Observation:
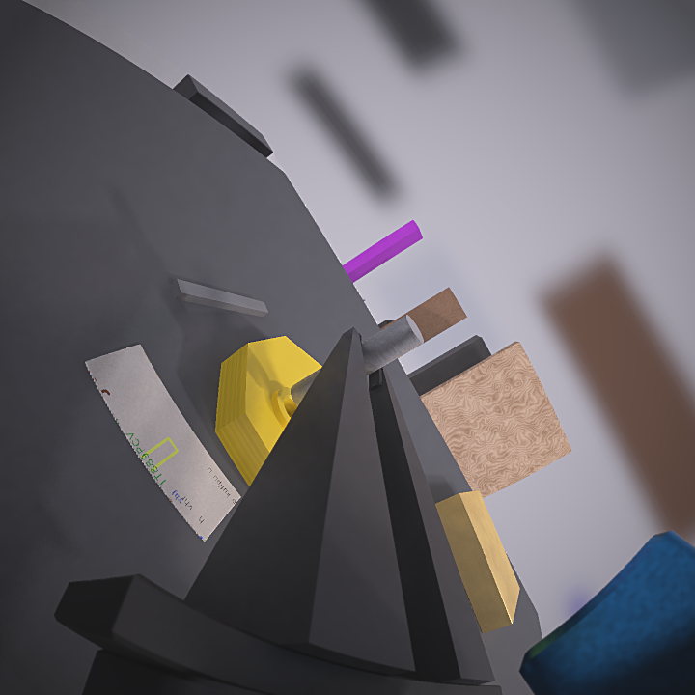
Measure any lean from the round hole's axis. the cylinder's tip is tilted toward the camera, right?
no

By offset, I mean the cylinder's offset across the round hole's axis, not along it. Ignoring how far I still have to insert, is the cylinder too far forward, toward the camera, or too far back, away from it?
It's too far forward.

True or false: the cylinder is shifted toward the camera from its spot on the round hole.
True

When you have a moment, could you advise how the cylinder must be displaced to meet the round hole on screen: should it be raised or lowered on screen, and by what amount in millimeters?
Lowered, 3.5 mm

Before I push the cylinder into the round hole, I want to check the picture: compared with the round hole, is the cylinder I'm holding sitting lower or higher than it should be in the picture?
higher
